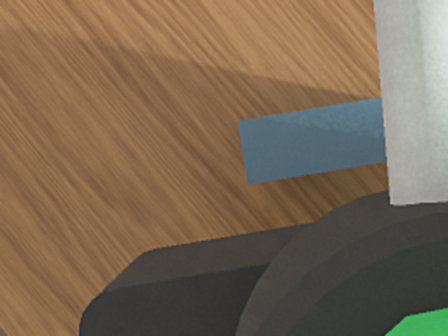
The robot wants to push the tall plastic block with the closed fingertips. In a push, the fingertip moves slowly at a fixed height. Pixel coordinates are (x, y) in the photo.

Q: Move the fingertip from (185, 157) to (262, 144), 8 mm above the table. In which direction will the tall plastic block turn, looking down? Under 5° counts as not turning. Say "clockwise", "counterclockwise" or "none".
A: none
